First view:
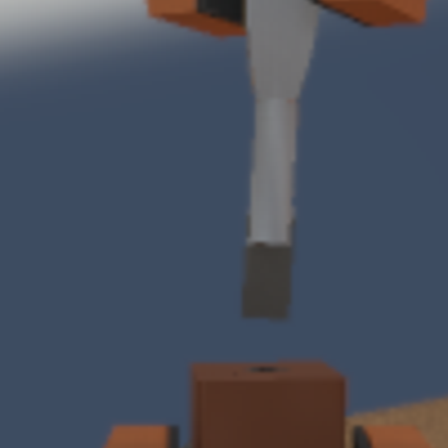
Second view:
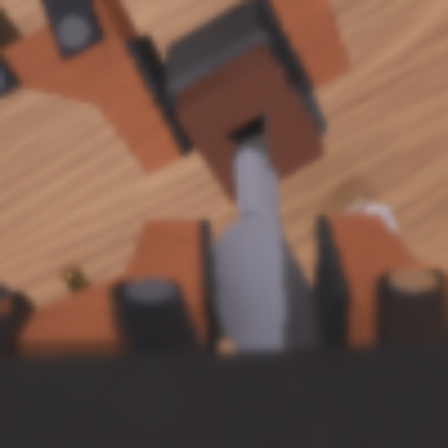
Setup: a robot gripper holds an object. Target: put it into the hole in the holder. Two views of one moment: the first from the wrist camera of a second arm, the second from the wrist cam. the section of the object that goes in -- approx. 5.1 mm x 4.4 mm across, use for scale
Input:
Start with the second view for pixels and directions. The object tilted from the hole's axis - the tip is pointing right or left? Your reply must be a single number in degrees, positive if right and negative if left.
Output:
2
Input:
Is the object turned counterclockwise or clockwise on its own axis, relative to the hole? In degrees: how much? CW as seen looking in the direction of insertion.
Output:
Unclear from this view: probably between 15° clockwise and 16° counterclockwise. I'd look again from closer, or from another side.
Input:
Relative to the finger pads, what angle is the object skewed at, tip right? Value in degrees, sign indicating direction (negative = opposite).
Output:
2
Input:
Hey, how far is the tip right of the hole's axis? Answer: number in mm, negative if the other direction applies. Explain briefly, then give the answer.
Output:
Tip at (253, 148), hole at (251, 134)
Gap along the axis ≈ 5.6 mm
Pushed straight in, it lands at (250, 133)
Its miss has a component of 0.6 px left
Scale that way ≈ 7.17 px/mm
Offset = 0.6 / 7.17 = 0.1 mm
=> -0.1
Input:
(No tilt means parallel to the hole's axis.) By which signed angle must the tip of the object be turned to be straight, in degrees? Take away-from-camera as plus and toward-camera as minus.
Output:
+5°
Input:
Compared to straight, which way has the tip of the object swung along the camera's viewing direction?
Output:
Toward the camera
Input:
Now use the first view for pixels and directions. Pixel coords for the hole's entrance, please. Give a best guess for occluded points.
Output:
(264, 370)
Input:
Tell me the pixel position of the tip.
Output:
(264, 318)
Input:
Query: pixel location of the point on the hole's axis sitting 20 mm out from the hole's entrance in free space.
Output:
(263, 185)
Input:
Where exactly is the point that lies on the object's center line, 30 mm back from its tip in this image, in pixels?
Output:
(279, 45)
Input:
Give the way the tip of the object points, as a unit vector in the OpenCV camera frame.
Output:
[-0.06, 1.00, 0.00]
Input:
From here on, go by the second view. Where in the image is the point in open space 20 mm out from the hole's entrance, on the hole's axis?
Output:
(262, 190)
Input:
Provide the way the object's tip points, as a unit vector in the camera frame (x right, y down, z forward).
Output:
[0.01, -0.40, 0.92]
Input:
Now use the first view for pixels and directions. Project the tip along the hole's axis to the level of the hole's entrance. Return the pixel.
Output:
(264, 370)
